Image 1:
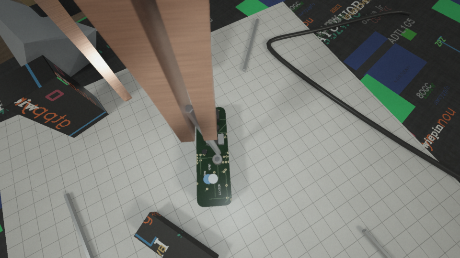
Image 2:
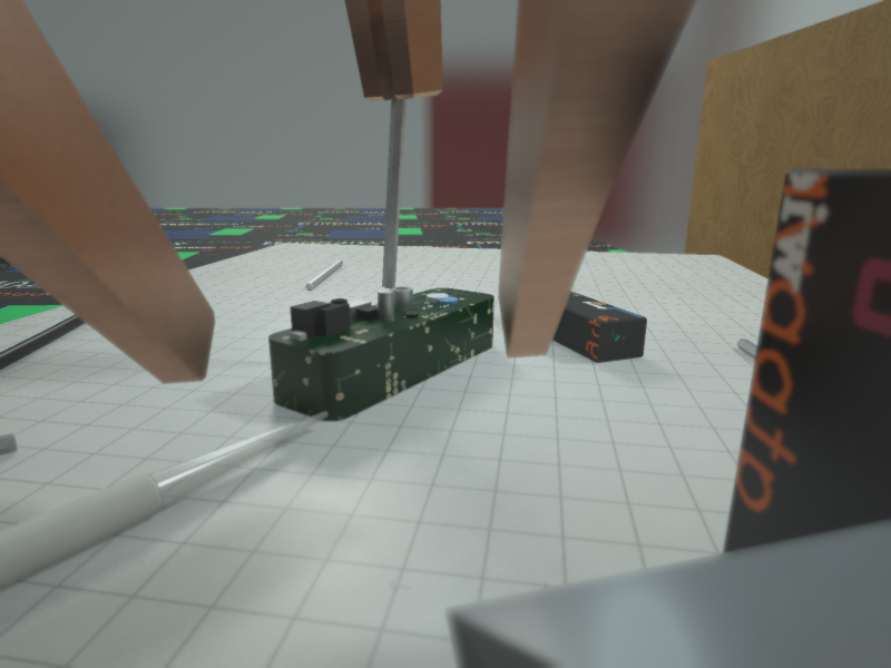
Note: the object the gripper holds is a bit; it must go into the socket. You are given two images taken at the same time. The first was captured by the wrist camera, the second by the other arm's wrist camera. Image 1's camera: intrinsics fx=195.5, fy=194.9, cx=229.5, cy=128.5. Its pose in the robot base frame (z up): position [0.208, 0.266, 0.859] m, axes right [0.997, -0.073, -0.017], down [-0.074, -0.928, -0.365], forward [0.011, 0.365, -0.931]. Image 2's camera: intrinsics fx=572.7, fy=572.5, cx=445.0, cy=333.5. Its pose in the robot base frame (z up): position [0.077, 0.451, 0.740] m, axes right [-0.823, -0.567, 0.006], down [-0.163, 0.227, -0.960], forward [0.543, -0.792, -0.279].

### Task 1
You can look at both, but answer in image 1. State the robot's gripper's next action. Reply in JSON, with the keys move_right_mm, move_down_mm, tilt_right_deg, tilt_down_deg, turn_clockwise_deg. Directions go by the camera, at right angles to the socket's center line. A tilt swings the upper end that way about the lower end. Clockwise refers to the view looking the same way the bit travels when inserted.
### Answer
{"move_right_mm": -1.1, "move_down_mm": 4.9, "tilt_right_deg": 5, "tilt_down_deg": -1, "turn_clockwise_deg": 16}
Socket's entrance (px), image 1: [217, 158]
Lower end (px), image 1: [218, 152]
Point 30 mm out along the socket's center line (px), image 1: [213, 149]
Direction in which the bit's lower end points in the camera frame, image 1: [0.11, 0.35, 0.93]
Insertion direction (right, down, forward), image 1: [0.02, 0.37, 0.93]
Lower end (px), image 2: [388, 287]
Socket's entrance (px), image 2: [401, 288]
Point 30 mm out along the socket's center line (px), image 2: [399, 197]
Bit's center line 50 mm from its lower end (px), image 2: [397, 128]
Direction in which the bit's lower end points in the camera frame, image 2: [-0.08, 0.94, 0.32]
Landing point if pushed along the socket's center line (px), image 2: [388, 290]
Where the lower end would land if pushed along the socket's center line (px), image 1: [218, 153]
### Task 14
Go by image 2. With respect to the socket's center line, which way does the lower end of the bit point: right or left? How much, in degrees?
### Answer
Left, 4°
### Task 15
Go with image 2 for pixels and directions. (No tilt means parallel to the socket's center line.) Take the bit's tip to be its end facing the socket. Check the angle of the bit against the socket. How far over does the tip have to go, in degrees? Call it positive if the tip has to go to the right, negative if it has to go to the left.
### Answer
+4°
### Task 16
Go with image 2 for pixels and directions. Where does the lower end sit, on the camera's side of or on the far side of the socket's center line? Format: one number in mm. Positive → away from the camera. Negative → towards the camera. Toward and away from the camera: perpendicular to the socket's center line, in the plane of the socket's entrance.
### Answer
-2.8
